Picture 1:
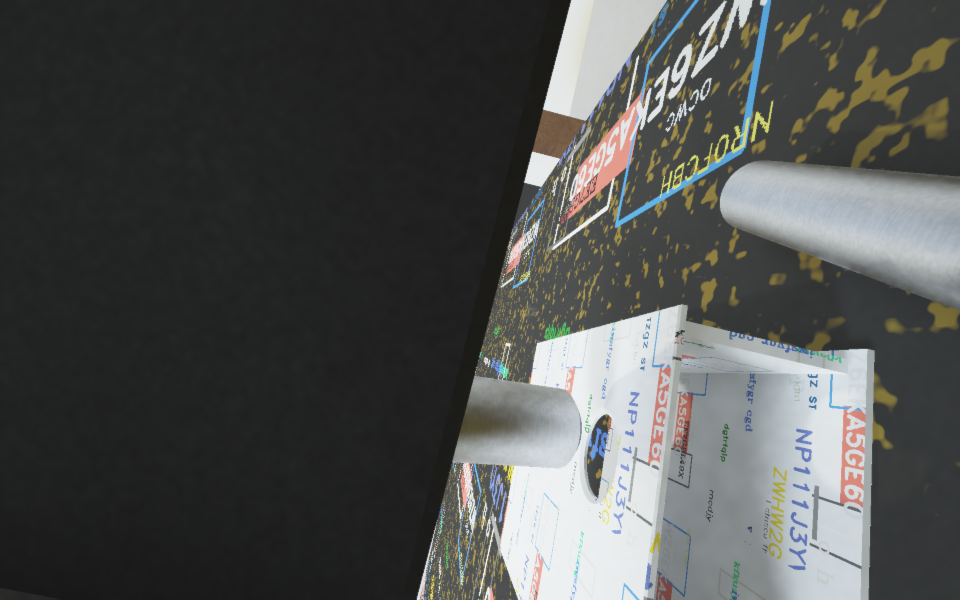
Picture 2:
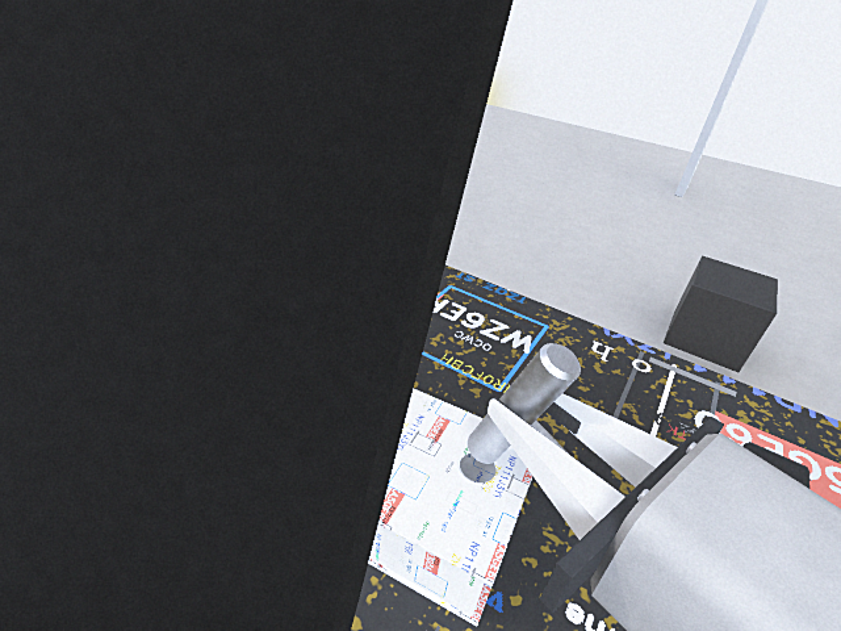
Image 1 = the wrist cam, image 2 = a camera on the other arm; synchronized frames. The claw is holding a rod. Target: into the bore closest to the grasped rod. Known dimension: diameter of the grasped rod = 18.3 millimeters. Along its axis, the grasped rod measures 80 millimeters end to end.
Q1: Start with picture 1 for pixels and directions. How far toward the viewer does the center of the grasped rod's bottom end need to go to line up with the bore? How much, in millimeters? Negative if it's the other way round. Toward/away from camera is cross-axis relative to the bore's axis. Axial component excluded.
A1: 0.6
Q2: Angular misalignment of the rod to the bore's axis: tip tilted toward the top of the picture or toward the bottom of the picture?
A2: Up
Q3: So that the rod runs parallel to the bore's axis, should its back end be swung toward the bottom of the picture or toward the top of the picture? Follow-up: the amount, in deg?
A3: 5° up
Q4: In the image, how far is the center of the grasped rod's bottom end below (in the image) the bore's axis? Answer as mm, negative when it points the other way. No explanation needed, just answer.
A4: -4.3
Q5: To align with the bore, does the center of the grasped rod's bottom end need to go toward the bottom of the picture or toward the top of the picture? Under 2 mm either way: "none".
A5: Down
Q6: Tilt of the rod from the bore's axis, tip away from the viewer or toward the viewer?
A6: Away
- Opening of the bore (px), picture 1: (596, 453)
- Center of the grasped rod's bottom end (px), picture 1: (563, 427)
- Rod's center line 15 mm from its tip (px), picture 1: (508, 422)
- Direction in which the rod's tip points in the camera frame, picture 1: [0.91, 0.20, 0.36]
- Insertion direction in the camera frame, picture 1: [0.97, 0.23, 0.07]
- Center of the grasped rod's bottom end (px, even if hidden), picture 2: (482, 448)
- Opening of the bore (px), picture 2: (478, 465)
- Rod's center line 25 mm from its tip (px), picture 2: (503, 425)
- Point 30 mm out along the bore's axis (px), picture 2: (488, 427)
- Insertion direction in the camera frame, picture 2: [-0.09, 0.81, 0.58]
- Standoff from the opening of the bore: 8.7 mm
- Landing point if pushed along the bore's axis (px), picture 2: (479, 459)
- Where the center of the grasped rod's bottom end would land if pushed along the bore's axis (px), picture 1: (597, 435)
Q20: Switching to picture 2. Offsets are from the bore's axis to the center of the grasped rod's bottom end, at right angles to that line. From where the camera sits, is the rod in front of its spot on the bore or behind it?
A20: behind
